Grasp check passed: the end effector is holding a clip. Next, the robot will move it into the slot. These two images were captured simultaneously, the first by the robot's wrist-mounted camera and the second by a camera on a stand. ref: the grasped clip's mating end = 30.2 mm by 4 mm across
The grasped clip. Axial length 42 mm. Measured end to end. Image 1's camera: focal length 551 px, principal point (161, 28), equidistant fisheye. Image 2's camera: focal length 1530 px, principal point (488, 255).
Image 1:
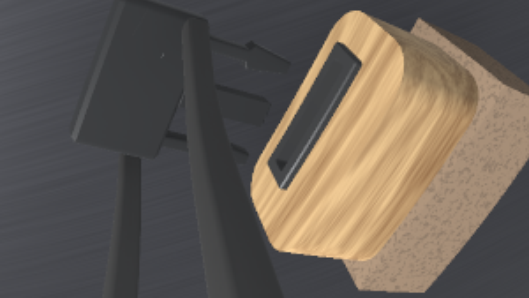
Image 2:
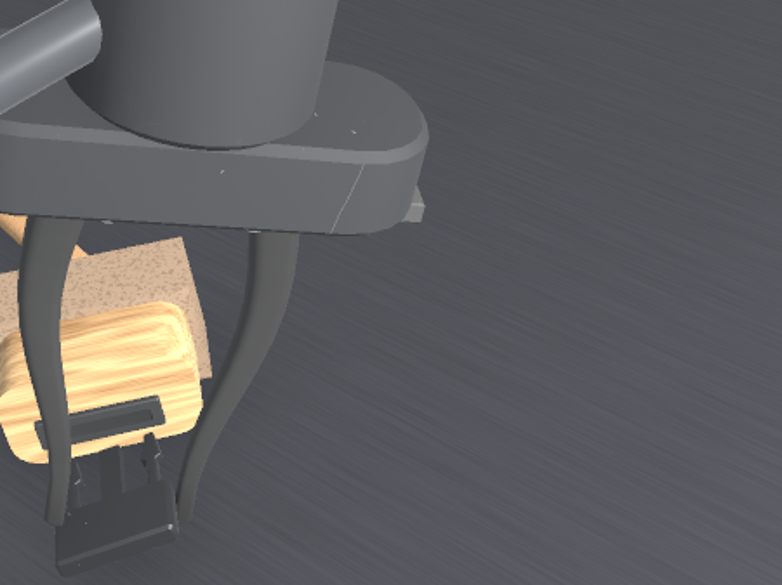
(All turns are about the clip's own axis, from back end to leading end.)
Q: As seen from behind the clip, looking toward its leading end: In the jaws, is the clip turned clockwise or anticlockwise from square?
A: Anticlockwise
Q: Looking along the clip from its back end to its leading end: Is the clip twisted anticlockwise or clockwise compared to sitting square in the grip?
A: Anticlockwise
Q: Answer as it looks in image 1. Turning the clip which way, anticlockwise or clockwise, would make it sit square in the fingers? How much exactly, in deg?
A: Clockwise, 27°
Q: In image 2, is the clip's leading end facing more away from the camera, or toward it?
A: Away
